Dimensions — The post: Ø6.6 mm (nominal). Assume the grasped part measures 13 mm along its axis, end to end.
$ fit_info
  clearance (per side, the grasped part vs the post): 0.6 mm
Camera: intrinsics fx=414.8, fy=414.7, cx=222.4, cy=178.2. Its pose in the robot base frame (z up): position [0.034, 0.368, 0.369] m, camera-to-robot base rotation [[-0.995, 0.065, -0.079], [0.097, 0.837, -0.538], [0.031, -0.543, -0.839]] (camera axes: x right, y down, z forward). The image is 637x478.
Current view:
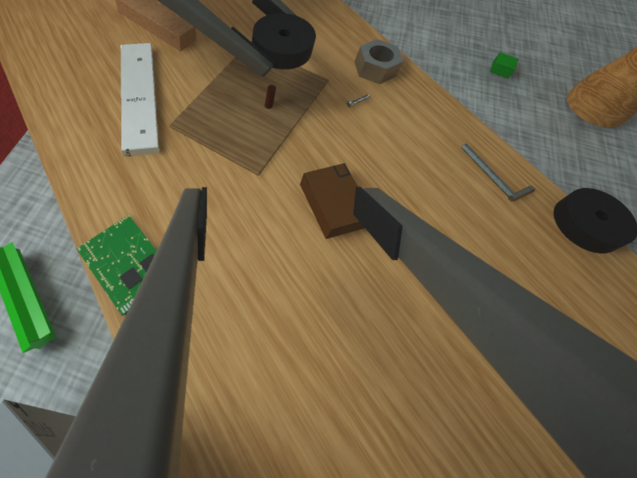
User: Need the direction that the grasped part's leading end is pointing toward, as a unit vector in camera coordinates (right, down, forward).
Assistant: [-0.03, 0.54, 0.84]

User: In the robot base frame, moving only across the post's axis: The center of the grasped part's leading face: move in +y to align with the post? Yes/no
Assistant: yes

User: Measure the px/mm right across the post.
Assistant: 1.3

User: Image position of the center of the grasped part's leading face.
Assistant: (281, 48)

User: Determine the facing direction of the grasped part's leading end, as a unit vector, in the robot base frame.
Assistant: [0.00, 0.00, -1.00]

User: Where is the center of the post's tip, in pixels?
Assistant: (271, 87)

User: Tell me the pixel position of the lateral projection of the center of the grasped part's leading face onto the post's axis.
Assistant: (277, 54)

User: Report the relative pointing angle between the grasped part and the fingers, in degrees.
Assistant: 63°

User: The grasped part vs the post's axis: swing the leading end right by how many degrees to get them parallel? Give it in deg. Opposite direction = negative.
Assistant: 0

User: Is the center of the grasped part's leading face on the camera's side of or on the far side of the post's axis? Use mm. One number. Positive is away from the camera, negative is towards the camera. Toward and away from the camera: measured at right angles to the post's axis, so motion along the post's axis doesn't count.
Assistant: 6.4

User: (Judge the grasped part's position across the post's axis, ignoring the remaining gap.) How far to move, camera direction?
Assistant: 6.4 mm toward the camera.

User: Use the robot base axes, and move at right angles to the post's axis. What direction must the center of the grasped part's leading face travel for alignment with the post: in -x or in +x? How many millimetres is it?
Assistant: +x, 3.5 mm

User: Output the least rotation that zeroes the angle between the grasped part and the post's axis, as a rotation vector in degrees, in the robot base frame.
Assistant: [0, 0, 0]

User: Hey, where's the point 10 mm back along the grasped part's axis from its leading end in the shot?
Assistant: (283, 36)

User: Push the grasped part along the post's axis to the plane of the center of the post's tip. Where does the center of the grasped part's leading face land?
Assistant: (275, 82)
